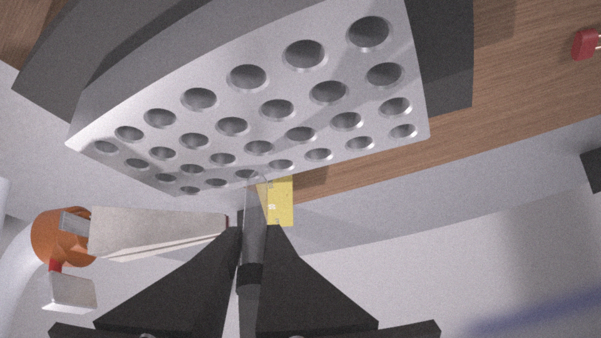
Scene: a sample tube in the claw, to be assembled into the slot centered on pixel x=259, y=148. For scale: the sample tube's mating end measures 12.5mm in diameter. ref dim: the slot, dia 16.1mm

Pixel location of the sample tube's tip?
(257, 170)
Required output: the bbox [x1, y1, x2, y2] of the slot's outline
[245, 141, 273, 155]
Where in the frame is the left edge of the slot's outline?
(245, 148)
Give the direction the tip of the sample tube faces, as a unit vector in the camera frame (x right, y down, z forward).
[-0.07, -0.63, 0.77]
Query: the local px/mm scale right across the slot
1.7
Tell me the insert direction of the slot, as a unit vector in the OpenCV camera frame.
[-0.07, -0.90, 0.43]
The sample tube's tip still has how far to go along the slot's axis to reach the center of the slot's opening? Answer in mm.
8.1 mm
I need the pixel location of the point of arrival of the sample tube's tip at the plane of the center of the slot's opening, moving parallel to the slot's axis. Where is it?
(257, 159)
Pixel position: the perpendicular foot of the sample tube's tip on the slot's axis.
(259, 161)
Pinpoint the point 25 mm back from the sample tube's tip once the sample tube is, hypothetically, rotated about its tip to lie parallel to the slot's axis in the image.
(258, 210)
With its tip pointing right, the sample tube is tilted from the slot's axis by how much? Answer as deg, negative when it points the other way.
2
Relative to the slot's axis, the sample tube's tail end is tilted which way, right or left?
left
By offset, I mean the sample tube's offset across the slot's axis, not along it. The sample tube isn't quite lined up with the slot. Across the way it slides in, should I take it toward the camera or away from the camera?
toward
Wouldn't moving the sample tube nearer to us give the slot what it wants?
Yes
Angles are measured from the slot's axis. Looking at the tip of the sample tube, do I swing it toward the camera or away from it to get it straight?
Toward
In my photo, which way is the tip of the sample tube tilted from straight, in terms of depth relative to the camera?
Away from the camera
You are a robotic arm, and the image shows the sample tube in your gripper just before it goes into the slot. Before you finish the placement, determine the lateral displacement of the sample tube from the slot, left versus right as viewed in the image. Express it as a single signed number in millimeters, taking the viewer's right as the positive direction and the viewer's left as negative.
-1.1 mm
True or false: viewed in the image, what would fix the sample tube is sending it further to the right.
True
